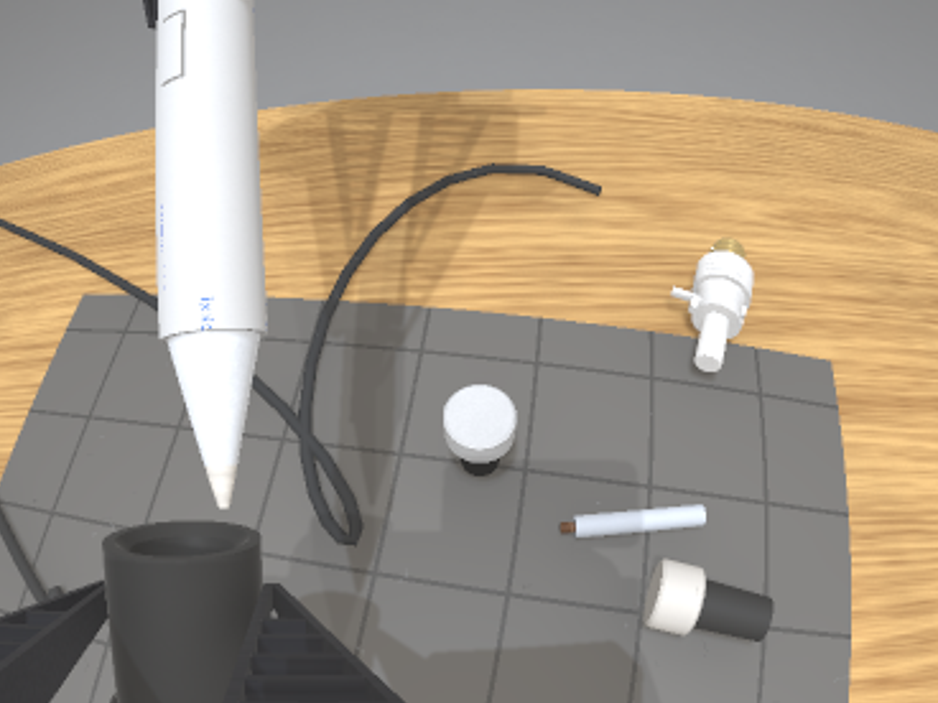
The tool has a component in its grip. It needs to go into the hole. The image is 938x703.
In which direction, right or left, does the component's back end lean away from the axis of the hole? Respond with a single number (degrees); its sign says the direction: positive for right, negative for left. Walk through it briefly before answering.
Leading end at (224, 507)
50 mm back along its center line: (209, 223)
If it were straight, that would be at (222, 215)
The difference has a component of 12.5 px left
At about 5.79 px/mm, that's 12.5 / 5.79 = 2.2 mm
Its back end leans asin(2.2 / 50) = 3° that way, so its leading end points right
Answer: -3
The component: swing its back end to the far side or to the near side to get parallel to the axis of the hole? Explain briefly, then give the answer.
If it were straight, the component would be seen about 78° from end-on
It's seen about 84° from end-on
Its back end leans 84 - 78 = 6° to the far side, so its leading end points to the near side
Answer: near side
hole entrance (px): (181, 538)
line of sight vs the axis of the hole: 76 degrees
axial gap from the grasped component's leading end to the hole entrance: 4.9 mm
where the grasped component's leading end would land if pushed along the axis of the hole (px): (224, 535)
